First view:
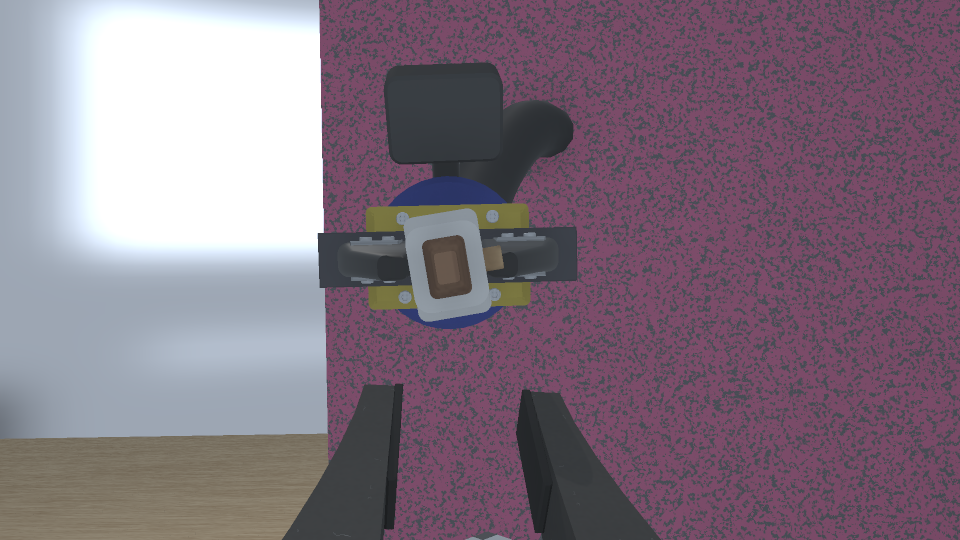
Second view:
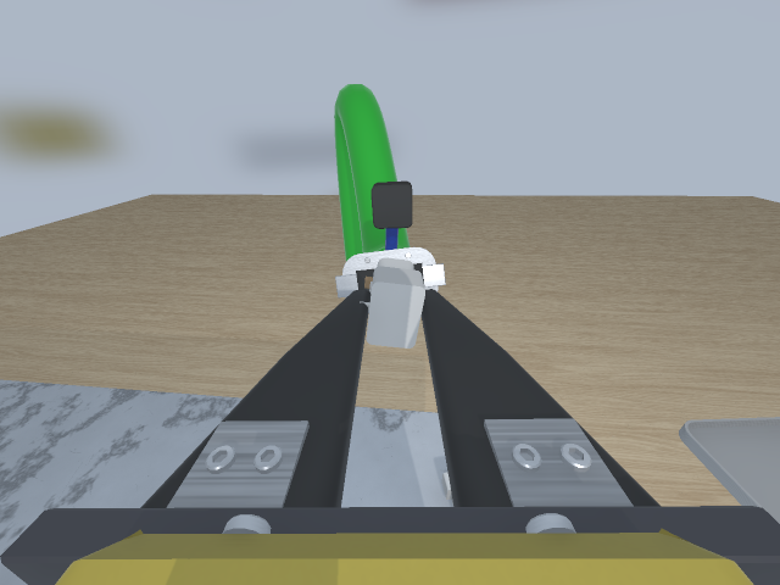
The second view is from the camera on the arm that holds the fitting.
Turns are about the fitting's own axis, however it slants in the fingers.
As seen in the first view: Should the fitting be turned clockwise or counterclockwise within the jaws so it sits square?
Clockwise
